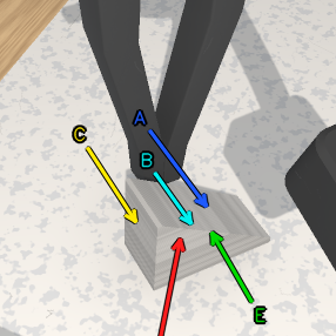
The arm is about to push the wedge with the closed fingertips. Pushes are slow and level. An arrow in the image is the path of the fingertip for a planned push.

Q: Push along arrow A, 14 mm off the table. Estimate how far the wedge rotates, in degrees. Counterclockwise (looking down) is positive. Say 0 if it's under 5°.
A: -20
